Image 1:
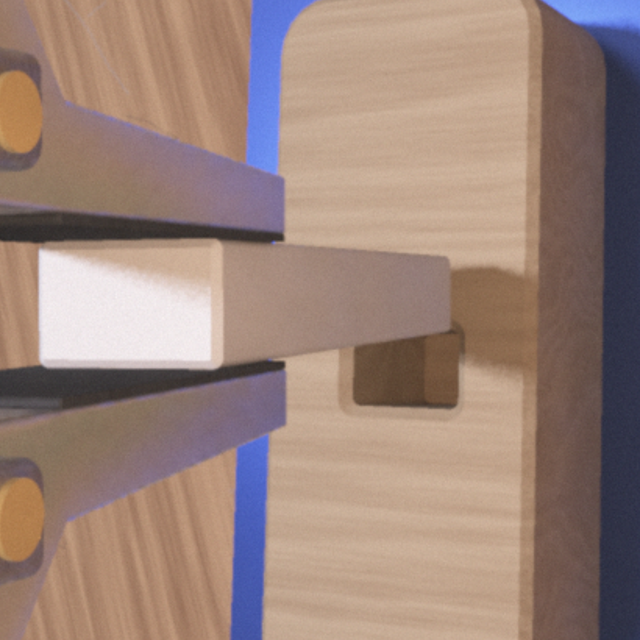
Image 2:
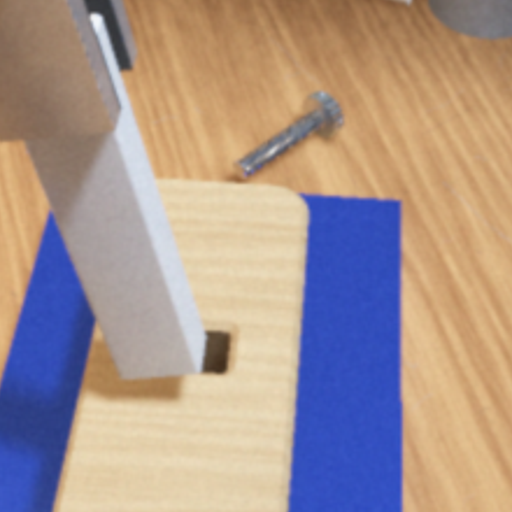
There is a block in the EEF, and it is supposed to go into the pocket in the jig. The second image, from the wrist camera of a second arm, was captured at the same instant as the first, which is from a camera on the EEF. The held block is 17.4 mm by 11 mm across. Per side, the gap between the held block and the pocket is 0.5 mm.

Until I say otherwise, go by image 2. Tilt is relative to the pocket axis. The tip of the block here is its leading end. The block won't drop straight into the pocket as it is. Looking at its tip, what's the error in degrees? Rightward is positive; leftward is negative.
+11°

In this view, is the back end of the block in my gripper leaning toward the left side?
Yes

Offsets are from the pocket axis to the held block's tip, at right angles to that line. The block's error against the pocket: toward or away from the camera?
Toward

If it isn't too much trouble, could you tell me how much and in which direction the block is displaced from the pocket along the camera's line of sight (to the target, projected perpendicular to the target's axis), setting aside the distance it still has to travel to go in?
10.0 mm toward the camera

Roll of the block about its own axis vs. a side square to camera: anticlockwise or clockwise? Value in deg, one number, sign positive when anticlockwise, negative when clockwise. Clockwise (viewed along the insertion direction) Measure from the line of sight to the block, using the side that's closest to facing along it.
-23

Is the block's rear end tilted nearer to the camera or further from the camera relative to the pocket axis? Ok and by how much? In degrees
further, 6°

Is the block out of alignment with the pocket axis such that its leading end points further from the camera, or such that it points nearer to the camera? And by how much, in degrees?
nearer, 6°
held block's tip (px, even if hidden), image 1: [393, 294]
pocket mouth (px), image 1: [399, 368]
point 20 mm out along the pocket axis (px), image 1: [333, 367]
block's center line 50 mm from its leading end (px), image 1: [267, 299]
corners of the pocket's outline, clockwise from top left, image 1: [349, 328], [455, 329], [453, 410], [346, 405]
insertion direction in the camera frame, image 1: [0.46, 0.08, 0.88]
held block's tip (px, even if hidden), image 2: [164, 359]
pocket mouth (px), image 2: [188, 345]
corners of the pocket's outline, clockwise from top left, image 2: [151, 321], [232, 326], [226, 370], [143, 365]
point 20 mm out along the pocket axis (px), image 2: [185, 288]
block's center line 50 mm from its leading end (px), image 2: [99, 182]
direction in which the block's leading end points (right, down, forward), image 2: [0.14, 0.76, 0.63]
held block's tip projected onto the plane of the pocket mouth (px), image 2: [165, 384]
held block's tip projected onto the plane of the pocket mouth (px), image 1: [422, 297]

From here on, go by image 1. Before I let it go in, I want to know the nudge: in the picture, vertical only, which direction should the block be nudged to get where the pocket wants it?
Down

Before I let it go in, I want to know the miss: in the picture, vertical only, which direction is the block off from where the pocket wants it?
Up
